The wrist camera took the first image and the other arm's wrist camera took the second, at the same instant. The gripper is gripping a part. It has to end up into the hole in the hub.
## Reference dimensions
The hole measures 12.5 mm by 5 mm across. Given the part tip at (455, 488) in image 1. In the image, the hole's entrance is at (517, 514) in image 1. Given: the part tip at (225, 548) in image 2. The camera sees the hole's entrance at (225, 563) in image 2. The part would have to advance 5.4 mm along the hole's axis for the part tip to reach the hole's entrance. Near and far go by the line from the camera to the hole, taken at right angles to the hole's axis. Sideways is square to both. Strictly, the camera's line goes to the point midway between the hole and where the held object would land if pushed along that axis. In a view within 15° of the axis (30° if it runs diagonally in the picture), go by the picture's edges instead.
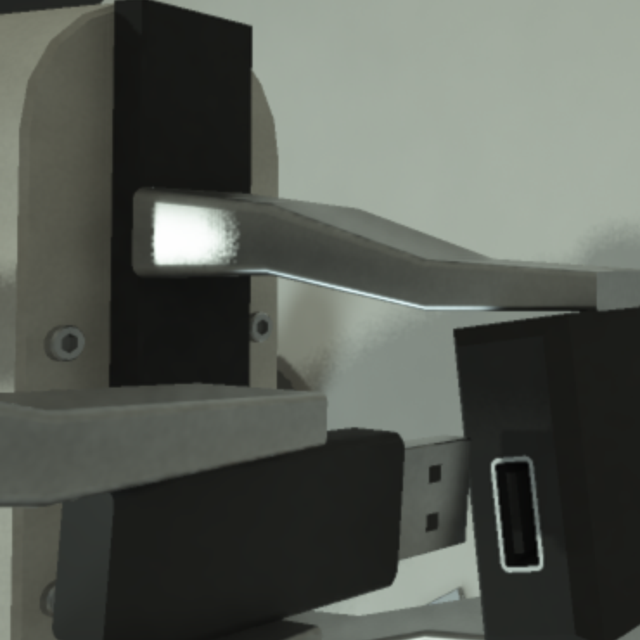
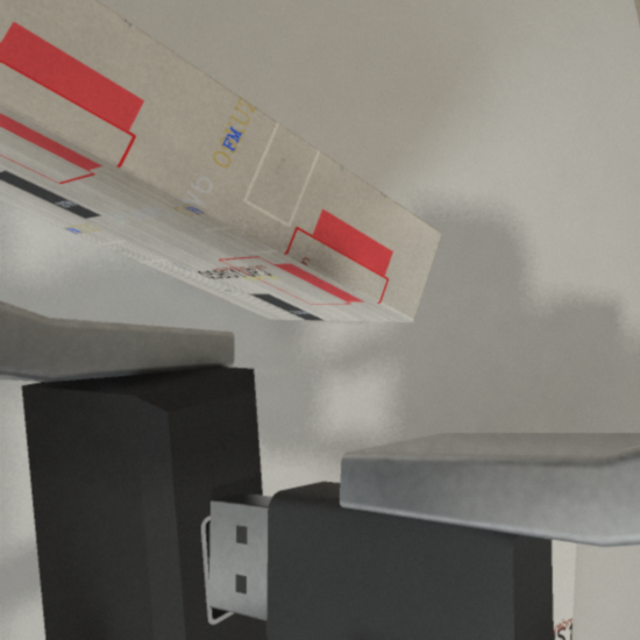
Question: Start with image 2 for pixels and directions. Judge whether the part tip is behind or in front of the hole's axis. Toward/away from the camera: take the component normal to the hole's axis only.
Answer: in front

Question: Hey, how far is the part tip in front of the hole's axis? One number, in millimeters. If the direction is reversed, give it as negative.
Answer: 6

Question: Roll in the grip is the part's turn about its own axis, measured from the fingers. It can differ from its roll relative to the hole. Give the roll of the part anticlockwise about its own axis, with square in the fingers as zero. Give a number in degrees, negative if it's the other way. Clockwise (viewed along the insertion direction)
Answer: 0

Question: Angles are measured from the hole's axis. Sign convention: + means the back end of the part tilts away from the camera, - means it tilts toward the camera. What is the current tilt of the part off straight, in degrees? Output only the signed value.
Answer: -5

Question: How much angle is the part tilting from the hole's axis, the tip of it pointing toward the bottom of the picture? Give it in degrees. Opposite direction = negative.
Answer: 1

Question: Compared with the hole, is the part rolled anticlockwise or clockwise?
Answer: clockwise
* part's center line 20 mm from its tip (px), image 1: (310, 518)
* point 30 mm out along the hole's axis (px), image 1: (321, 589)
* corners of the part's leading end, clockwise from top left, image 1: (443, 434), (472, 437), (467, 542), (437, 538)
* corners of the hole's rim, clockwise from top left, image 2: (204, 522), (238, 507), (245, 602), (212, 621)
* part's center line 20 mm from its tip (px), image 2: (351, 570)
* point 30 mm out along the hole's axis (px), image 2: (423, 607)
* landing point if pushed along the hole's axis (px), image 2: (193, 541)
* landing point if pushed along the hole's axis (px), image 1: (484, 478)

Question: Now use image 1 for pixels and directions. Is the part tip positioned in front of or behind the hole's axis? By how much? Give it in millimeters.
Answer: behind, 3 mm

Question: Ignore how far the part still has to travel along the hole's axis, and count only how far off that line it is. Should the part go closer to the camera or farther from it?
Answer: Closer
